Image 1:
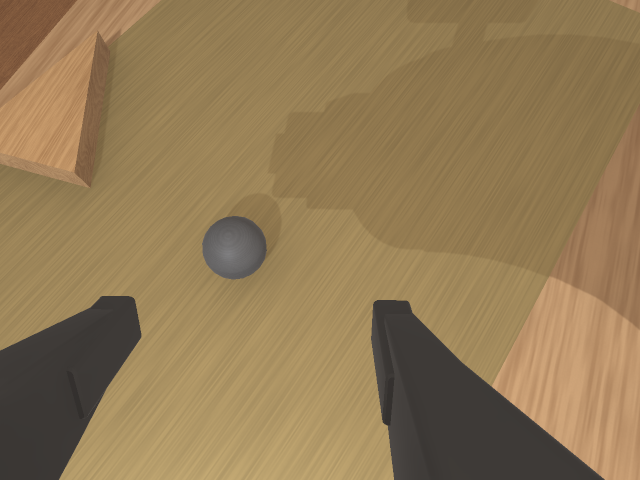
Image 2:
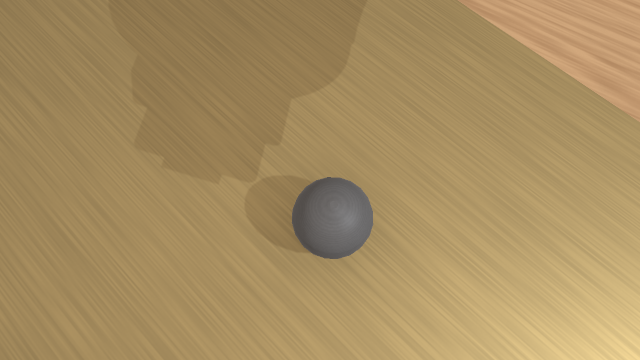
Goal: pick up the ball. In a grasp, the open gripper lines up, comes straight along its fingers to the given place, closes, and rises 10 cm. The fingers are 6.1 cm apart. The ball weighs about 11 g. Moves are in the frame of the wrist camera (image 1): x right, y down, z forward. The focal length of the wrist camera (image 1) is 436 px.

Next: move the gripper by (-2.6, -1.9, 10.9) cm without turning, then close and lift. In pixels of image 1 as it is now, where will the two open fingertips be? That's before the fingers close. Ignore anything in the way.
(177, 243) and (296, 244)

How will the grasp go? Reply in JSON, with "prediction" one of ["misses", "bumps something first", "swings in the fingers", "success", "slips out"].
{"prediction": "success"}

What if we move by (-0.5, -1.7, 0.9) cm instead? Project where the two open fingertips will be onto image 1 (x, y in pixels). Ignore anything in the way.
(135, 250) and (350, 252)

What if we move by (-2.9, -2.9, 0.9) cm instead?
(48, 209) and (263, 211)

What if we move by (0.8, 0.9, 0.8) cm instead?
(180, 344) and (398, 347)

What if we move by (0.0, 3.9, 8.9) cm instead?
(218, 367) and (349, 369)

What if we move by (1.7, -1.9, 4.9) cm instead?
(239, 242) and (402, 244)

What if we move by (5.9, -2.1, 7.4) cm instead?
(346, 237) and (487, 239)

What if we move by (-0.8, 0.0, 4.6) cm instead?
(170, 295) and (335, 297)
